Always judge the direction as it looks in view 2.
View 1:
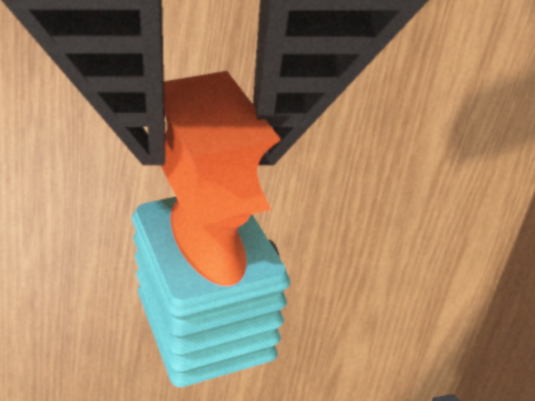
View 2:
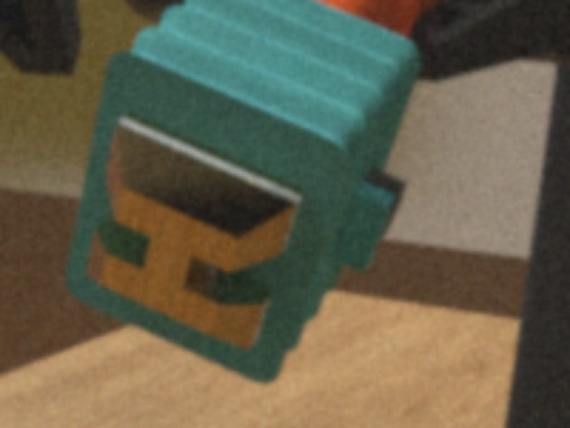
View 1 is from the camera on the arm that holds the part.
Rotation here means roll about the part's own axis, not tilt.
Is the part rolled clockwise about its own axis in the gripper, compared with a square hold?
Yes
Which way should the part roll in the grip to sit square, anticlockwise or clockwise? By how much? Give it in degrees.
19 degrees anticlockwise
